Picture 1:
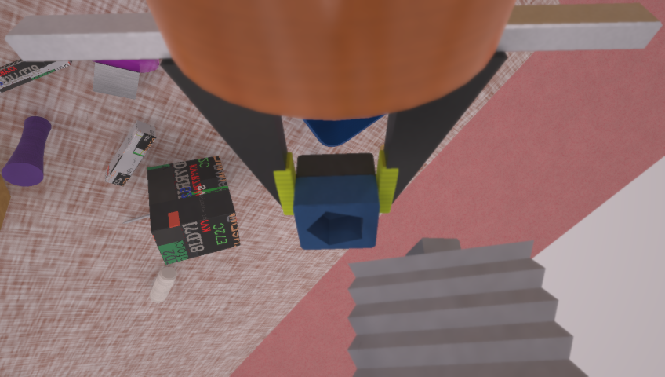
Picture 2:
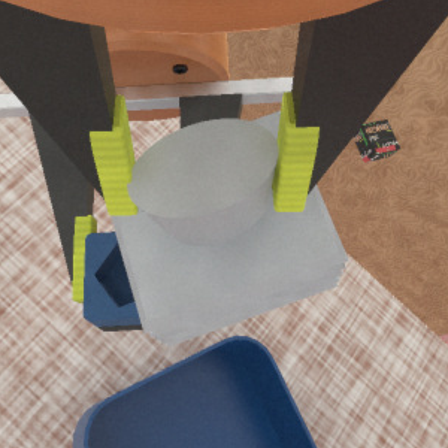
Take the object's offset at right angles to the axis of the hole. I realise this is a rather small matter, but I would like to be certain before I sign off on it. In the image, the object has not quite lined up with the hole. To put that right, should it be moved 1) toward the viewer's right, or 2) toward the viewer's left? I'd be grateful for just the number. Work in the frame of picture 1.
2
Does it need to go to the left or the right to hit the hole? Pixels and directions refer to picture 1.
left
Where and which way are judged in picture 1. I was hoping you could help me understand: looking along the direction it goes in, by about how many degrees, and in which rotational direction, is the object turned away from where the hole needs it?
16° counterclockwise
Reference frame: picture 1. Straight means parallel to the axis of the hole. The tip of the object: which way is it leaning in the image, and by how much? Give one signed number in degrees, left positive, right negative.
-2°
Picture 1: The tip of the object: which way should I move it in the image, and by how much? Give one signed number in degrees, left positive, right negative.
2°
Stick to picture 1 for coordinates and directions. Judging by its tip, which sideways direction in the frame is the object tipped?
Right
